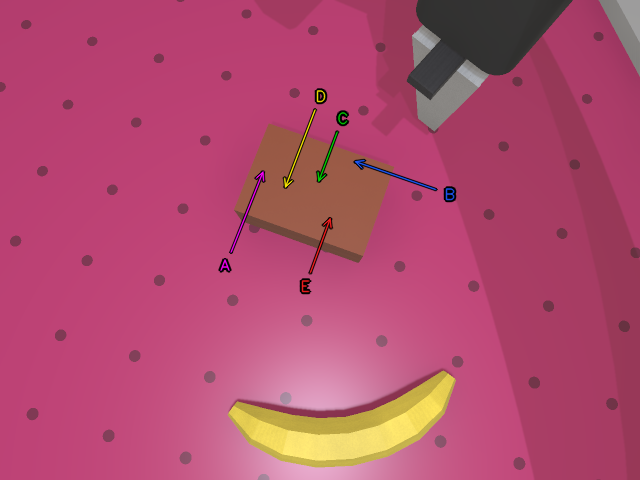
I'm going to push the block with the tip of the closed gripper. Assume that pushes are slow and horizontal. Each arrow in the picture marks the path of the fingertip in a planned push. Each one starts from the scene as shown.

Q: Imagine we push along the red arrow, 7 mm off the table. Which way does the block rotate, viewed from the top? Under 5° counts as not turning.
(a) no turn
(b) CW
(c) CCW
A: c

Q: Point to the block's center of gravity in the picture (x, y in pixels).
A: (314, 195)

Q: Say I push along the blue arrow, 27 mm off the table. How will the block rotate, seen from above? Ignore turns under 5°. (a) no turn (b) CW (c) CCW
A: c

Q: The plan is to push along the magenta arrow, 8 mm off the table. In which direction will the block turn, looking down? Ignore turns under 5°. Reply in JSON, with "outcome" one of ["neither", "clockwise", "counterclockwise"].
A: {"outcome": "clockwise"}
